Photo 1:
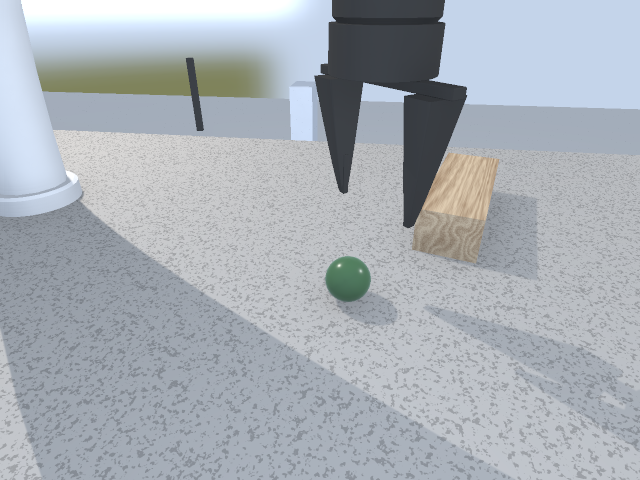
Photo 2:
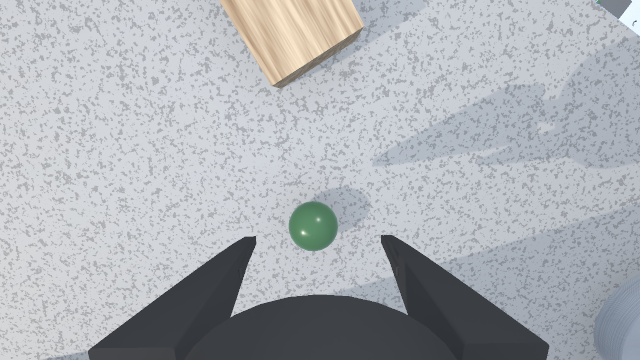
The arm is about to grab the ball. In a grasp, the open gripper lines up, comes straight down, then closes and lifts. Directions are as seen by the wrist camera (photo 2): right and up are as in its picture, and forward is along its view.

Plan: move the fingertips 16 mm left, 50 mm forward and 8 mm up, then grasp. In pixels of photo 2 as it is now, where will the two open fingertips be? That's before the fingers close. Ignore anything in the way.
[248, 212] and [341, 212]

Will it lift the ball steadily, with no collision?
No

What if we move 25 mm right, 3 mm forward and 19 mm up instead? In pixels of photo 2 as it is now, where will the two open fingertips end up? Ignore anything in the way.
[307, 201] and [429, 200]

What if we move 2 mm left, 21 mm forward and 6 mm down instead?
[261, 242] and [370, 241]

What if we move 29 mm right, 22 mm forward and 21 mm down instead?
[316, 270] and [424, 268]

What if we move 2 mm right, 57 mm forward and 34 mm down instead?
[276, 273] and [366, 272]

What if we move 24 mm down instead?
[256, 289] and [380, 287]

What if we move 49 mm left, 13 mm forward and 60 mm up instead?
[169, 123] and [284, 122]

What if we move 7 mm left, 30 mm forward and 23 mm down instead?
[254, 268] and [358, 267]

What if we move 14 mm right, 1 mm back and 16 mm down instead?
[285, 272] and [410, 271]
